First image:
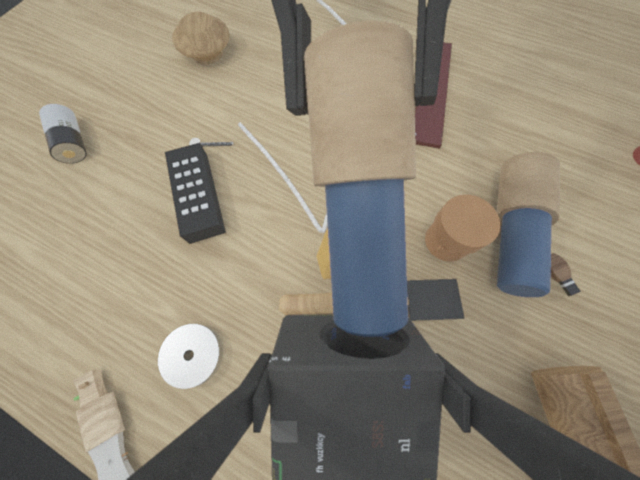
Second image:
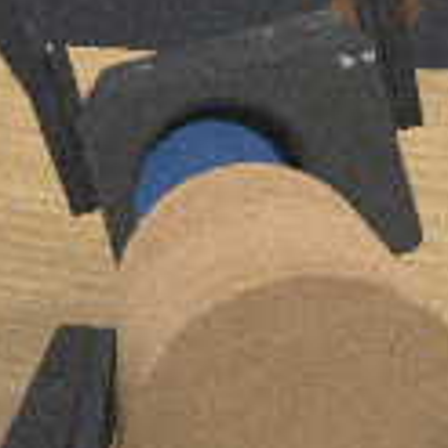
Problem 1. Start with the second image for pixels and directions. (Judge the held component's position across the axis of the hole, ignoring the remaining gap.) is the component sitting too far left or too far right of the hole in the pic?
too far left
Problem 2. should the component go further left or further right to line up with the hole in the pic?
further right
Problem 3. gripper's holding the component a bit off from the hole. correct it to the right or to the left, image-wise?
to the right
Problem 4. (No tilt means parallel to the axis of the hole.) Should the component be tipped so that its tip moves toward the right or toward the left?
Its tip should move toward the right.
